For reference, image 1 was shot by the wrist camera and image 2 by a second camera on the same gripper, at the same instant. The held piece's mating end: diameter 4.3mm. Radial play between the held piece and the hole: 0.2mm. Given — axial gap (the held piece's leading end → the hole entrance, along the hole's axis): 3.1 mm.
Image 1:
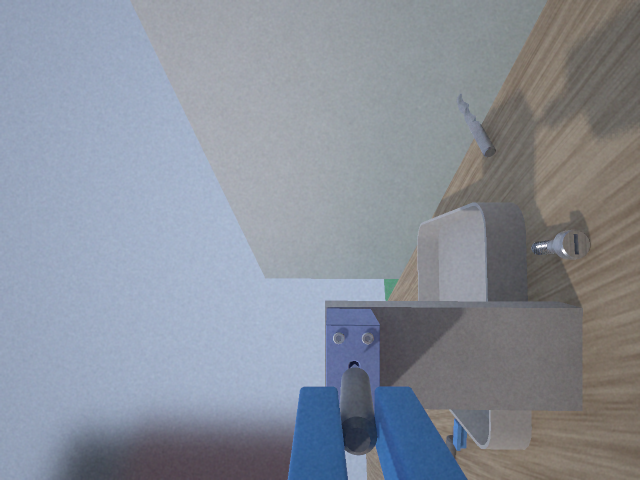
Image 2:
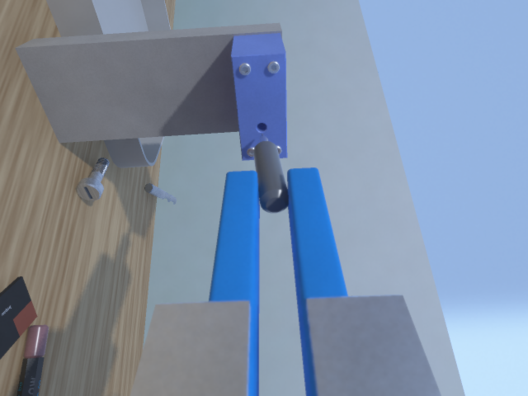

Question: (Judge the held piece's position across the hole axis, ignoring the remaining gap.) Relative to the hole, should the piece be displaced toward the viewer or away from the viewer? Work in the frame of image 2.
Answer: Toward the viewer
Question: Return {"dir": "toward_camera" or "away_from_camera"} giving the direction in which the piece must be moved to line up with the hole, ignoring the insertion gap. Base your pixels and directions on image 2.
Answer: {"dir": "toward_camera"}
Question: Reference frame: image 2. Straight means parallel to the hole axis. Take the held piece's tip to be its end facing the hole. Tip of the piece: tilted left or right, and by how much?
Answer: Left by 3°
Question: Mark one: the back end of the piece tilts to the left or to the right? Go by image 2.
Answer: right
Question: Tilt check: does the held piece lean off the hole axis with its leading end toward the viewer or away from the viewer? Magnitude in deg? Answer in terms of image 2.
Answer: away, 1°
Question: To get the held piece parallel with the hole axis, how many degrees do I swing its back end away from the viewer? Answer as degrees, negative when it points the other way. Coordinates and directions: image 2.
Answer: 1
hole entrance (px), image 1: (354, 366)
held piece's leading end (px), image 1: (354, 364)
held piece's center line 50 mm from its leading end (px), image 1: (357, 429)
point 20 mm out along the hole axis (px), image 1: (358, 385)
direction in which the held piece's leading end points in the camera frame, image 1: [0.08, -0.02, 1.00]
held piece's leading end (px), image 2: (262, 134)
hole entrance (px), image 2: (261, 127)
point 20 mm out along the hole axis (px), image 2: (263, 148)
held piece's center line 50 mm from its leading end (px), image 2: (273, 196)
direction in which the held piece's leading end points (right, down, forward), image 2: [-0.09, -0.60, 0.80]
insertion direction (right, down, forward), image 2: [-0.03, -0.61, 0.79]
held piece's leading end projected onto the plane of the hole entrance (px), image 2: (262, 131)
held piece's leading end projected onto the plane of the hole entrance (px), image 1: (354, 362)
